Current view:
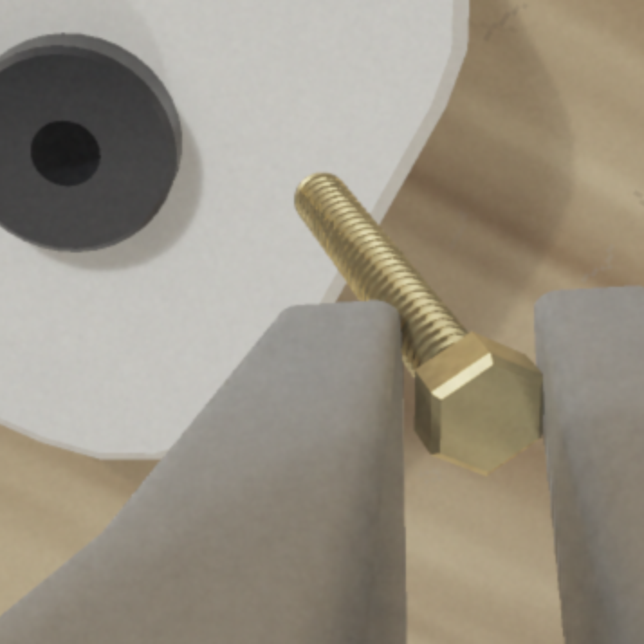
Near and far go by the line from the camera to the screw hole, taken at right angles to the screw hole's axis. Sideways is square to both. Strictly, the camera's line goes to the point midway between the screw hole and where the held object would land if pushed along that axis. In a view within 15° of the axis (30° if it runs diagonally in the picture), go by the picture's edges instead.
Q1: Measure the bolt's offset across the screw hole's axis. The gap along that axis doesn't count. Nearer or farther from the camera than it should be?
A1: nearer
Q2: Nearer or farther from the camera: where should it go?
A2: farther
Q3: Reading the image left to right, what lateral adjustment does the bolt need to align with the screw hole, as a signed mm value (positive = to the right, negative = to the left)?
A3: -13.6 mm
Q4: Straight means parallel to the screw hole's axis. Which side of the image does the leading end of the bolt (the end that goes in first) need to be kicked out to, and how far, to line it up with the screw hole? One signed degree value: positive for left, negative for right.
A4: -16°
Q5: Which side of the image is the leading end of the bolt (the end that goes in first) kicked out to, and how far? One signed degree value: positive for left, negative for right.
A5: 16°
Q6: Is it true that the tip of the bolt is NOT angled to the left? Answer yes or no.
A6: no
